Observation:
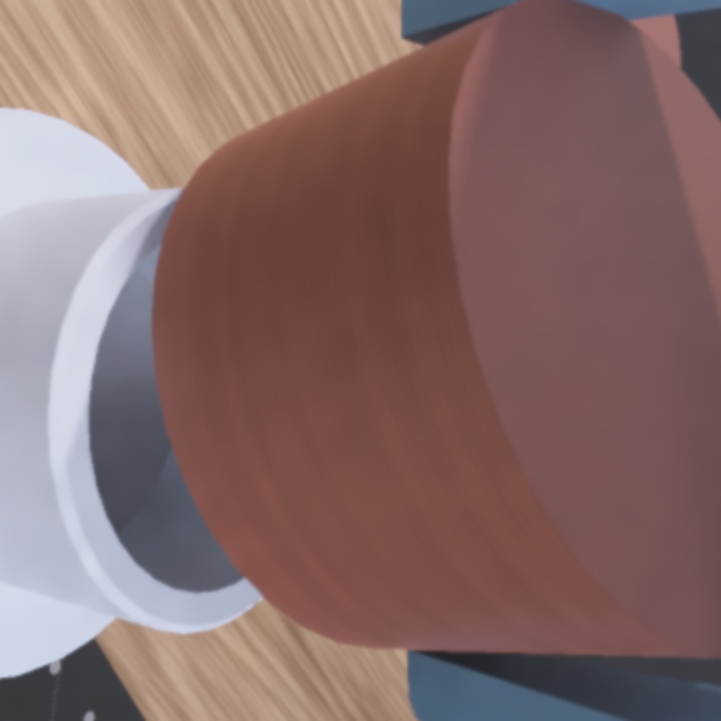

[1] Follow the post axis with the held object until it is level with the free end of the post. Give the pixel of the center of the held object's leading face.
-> (277, 367)
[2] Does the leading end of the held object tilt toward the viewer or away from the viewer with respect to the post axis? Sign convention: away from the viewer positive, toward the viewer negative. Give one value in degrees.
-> +8
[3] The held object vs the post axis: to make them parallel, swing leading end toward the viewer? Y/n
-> Yes
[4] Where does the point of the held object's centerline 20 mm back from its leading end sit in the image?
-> (621, 311)
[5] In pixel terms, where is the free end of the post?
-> (217, 406)
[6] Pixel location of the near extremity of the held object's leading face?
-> (150, 361)
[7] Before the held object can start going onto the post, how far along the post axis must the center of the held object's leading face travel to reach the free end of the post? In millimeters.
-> 6.3 mm
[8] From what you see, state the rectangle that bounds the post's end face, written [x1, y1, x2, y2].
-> [63, 195, 337, 625]
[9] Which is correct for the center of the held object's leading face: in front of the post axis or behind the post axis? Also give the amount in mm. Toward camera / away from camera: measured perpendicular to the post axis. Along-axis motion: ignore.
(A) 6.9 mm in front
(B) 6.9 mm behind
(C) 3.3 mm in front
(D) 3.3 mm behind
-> B
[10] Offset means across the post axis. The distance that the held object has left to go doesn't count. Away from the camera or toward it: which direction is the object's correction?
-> Toward the camera.
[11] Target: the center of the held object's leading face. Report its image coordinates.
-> (349, 371)
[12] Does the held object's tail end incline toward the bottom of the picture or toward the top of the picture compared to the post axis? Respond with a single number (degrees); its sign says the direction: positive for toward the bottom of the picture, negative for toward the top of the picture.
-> -12
